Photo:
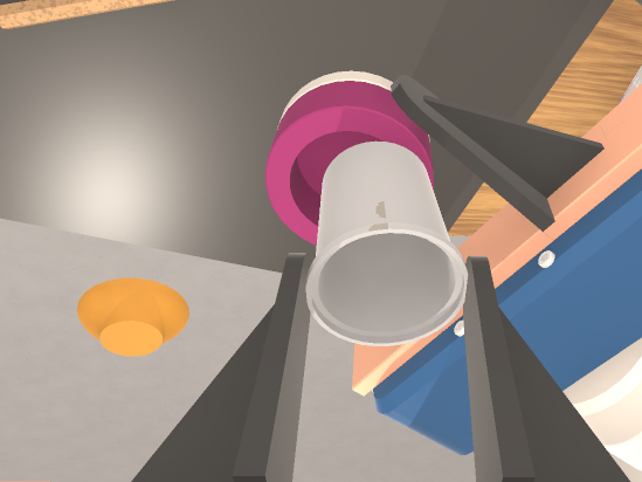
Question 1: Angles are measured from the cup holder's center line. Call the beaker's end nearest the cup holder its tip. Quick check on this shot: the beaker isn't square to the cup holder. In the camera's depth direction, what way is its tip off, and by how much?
Toward the camera, 4°
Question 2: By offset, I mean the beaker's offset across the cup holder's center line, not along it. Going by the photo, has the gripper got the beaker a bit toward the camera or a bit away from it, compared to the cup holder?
A bit toward the camera, 1 mm.
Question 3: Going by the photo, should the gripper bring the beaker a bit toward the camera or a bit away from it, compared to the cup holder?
A bit away from the camera, 1 mm.
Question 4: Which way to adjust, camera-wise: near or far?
Far.
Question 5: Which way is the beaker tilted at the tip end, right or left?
Left
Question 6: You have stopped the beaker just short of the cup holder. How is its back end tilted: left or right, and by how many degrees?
Right, 6°
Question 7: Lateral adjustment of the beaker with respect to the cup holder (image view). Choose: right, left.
Left
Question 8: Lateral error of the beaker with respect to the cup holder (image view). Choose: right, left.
Right
